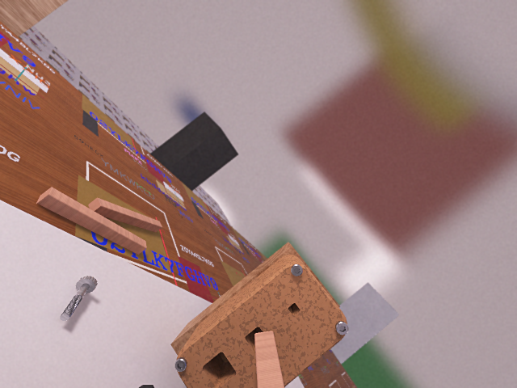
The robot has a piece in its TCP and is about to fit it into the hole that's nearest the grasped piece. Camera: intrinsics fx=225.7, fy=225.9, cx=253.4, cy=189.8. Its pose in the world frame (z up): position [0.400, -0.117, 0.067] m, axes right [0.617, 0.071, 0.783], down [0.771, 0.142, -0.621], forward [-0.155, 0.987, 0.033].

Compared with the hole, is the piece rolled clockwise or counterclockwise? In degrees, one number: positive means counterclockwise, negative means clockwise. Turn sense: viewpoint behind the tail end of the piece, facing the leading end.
-31.2

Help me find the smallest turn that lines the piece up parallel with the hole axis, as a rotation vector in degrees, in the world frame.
[1, 0, -8]

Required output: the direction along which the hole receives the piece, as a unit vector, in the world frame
[0.00, 1.00, 0.00]

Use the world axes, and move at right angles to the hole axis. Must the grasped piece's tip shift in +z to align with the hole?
No

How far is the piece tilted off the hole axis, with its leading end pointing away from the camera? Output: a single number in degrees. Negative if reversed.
-5.4

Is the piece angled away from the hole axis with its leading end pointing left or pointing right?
Left

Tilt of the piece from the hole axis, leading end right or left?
Left

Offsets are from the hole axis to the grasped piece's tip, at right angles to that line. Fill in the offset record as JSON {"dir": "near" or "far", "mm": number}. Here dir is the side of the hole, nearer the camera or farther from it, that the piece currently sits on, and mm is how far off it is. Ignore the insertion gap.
{"dir": "near", "mm": 4.0}

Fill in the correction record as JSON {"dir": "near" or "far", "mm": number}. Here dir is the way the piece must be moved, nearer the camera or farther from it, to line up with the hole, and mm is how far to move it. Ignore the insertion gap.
{"dir": "far", "mm": 4.0}

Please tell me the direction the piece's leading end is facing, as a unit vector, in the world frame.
[-0.15, 0.99, -0.01]
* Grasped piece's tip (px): (264, 341)
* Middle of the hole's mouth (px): (256, 339)
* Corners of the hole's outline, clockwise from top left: (244, 337), (258, 325), (269, 341), (255, 353)
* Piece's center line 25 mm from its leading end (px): (270, 382)
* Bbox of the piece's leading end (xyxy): [254, 330, 275, 352]
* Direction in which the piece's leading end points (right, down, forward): [-0.03, 0.04, 1.00]
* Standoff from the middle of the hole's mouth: 9.5 mm
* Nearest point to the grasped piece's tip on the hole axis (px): (255, 349)
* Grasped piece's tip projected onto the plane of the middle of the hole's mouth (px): (265, 332)
